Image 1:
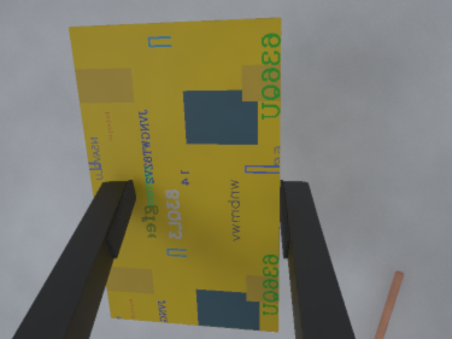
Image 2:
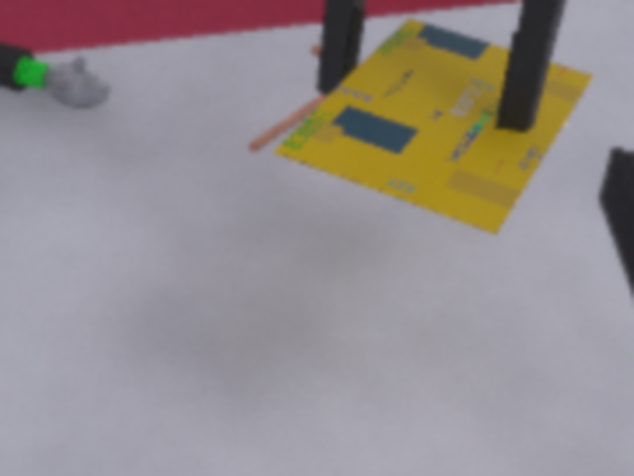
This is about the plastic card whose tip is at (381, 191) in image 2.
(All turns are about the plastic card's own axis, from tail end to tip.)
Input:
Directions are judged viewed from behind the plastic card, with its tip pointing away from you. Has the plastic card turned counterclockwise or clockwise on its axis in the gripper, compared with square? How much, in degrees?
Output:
counterclockwise, 9°
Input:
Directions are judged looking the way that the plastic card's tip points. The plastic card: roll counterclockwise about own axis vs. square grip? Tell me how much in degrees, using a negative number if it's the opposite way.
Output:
9
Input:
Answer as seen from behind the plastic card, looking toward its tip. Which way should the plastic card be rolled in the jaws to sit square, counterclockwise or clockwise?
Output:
clockwise
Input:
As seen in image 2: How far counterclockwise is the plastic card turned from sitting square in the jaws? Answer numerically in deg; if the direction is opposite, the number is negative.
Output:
-9
